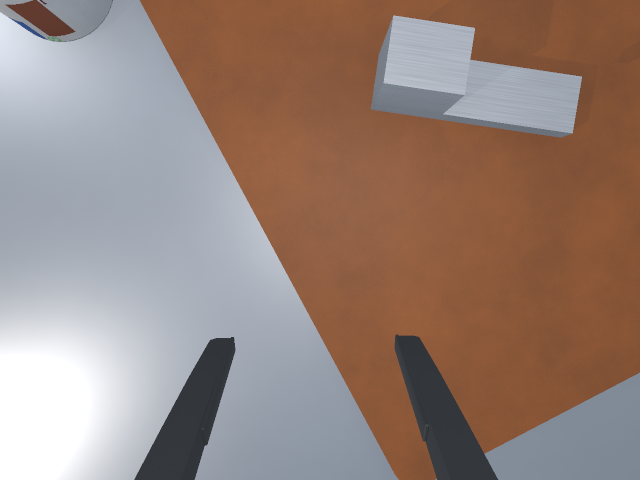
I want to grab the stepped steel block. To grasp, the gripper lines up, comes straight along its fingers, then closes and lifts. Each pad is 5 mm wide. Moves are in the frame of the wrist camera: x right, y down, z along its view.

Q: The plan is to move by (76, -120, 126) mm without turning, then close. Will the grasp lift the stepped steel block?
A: No.
